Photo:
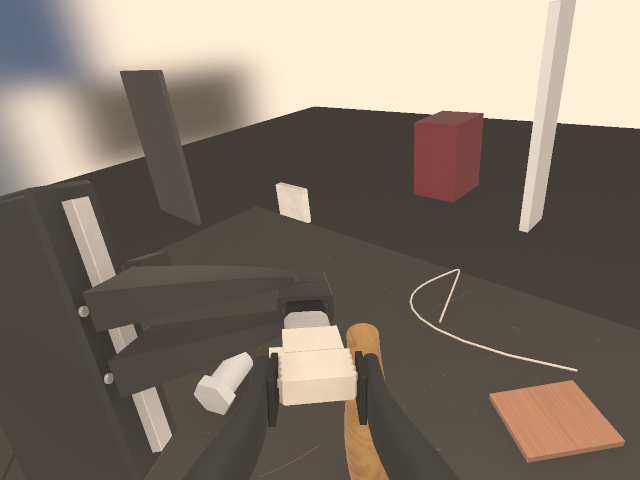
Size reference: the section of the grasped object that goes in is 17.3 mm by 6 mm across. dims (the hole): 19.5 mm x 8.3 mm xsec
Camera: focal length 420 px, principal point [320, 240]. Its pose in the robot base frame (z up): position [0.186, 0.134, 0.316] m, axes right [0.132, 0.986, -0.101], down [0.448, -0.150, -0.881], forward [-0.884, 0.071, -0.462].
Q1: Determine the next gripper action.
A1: Tilt the grasped object's tail end 6 degrees toward the camera, pivoting on its tip. Shift the grasped object 2.1 mm away from the camera. Then push it straight in.
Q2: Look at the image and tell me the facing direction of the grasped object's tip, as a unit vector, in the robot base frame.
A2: [-0.99, -0.01, -0.13]
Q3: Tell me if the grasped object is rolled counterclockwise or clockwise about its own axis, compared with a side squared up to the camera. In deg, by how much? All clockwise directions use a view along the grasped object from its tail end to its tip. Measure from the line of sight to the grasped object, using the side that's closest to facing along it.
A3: clockwise, 9 degrees
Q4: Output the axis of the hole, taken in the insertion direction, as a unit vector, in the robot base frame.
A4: [-0.97, 0.00, -0.23]
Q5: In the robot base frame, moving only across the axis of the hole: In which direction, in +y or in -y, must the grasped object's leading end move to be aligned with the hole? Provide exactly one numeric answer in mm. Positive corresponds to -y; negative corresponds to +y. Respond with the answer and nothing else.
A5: -0.6
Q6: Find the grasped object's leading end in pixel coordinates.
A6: [305, 317]
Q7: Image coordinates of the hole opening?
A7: [305, 310]
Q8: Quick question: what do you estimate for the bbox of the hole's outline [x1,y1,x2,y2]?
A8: [282, 300, 328, 319]
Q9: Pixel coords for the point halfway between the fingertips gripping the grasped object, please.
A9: [317, 373]
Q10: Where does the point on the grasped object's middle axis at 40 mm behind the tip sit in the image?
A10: [317, 382]
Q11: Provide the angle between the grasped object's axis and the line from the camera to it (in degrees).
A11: 30 degrees
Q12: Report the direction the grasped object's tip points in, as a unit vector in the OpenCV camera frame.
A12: [-0.13, -0.33, 0.94]
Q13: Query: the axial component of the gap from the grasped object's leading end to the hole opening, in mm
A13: 12.0 mm
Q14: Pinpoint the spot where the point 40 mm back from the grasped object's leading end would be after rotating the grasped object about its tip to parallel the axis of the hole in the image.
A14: [314, 371]
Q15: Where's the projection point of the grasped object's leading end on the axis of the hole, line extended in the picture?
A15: [307, 322]
